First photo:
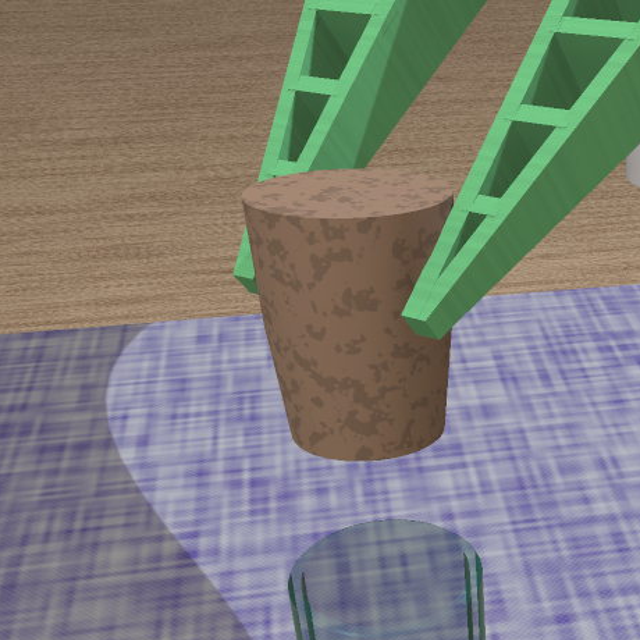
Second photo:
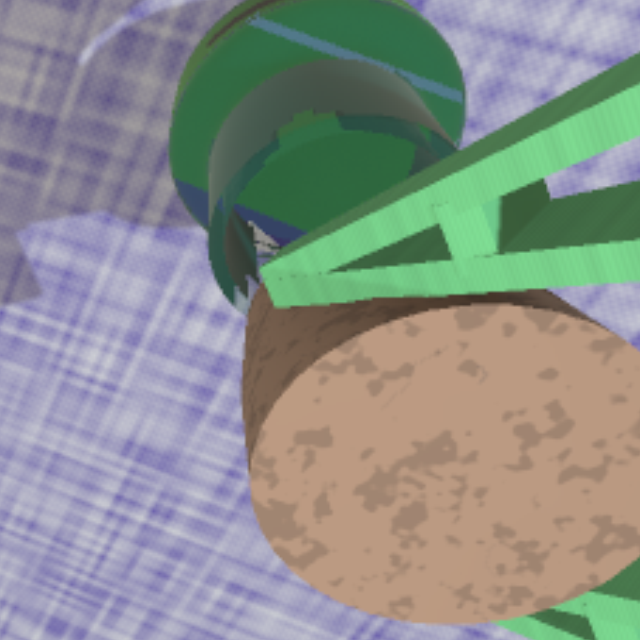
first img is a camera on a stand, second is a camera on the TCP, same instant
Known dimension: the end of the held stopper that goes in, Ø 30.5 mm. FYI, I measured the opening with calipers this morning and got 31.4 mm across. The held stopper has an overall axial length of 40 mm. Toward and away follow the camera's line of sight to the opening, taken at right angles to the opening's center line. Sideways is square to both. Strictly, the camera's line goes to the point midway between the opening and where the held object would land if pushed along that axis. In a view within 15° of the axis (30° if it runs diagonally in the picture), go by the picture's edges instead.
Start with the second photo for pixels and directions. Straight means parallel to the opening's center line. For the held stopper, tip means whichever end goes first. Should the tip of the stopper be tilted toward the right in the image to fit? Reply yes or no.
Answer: yes
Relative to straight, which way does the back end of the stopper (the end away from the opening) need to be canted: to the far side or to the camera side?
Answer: Far side
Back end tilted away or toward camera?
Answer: toward
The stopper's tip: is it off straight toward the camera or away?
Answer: Away, by 4°.
